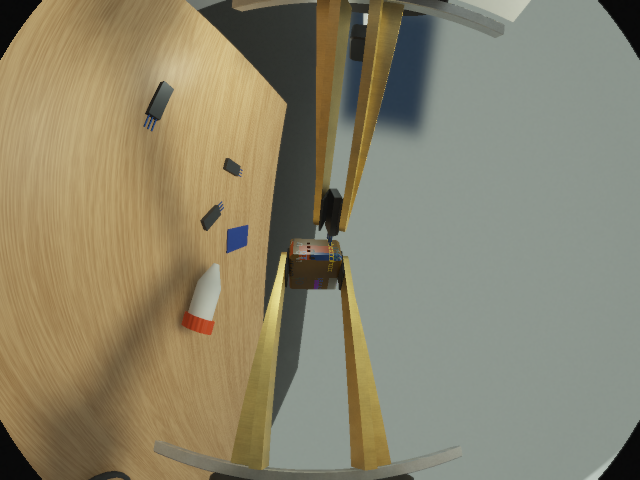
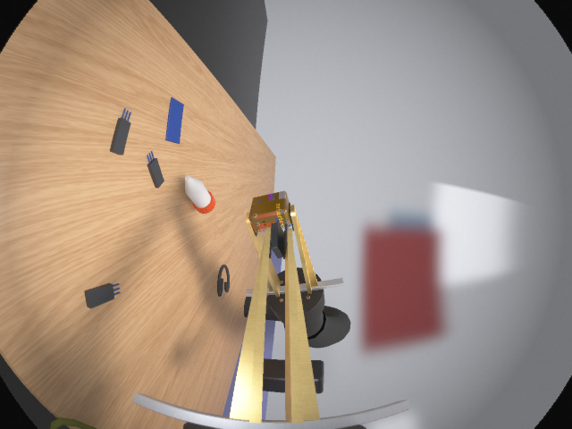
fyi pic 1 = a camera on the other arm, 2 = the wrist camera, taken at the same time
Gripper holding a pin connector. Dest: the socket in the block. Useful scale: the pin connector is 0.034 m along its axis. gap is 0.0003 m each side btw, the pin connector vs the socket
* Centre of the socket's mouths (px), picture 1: (308, 247)
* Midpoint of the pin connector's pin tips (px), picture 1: (328, 241)
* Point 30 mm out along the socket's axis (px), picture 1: (311, 204)
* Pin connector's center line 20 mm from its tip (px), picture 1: (332, 214)
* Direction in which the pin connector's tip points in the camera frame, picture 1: [-0.09, 0.78, 0.62]
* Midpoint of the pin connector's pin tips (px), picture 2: (278, 220)
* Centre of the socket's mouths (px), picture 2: (264, 225)
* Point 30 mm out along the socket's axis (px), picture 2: (262, 252)
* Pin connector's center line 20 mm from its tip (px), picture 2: (278, 238)
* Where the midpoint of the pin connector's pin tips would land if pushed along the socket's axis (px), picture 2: (278, 218)
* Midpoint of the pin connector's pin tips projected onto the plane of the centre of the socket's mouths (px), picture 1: (328, 244)

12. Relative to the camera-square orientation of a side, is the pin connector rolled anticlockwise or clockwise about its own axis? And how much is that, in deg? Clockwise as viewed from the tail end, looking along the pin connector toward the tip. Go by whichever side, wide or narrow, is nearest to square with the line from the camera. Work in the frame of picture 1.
Unclear from this view: somewhere between 13.0° anticlockwise and 41.0° anticlockwise. I'd look again from closer, or from another side.

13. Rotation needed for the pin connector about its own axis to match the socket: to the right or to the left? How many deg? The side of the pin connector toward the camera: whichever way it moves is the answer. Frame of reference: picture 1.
Unclear from this view: probably between 17.0° left and 11.0° right. A closer look or another angle would help.

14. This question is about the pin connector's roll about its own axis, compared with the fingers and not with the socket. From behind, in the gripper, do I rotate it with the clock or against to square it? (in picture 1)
with

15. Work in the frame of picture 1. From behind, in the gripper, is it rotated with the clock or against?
against

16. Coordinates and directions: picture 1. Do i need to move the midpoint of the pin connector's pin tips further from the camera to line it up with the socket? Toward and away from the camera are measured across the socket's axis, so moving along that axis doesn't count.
No

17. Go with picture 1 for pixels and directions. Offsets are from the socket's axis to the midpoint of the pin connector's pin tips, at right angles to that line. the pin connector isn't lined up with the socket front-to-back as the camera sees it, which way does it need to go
forward, toward the camera
